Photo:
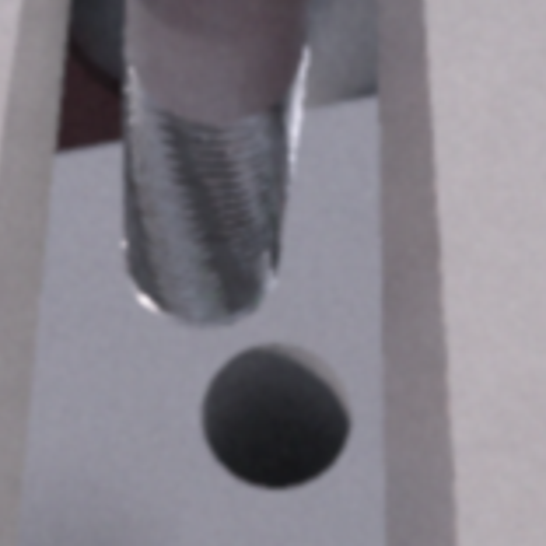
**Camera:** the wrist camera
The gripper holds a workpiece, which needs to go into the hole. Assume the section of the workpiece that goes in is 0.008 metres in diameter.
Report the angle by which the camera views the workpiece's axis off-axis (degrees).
21 deg
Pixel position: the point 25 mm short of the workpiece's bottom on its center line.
x=215, y=45
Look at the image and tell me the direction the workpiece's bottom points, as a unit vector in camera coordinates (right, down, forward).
[0.01, 0.52, 0.86]
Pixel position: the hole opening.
x=276, y=415
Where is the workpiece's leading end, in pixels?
x=201, y=255
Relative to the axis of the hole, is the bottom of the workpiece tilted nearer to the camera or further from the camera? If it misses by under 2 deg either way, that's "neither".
neither
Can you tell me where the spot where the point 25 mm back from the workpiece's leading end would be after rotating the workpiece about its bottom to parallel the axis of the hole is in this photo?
x=171, y=39
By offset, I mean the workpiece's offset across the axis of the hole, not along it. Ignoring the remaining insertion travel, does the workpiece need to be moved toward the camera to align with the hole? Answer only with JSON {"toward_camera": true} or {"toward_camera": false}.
{"toward_camera": true}
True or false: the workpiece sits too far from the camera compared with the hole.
True
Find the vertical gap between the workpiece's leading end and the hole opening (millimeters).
18.9 mm
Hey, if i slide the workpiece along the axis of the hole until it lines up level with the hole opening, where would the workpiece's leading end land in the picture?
x=218, y=383
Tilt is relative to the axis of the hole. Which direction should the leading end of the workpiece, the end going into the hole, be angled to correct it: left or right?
right
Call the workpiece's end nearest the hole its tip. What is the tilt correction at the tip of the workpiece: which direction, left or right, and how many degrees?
Right, 4°
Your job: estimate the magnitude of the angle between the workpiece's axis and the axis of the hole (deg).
4 deg
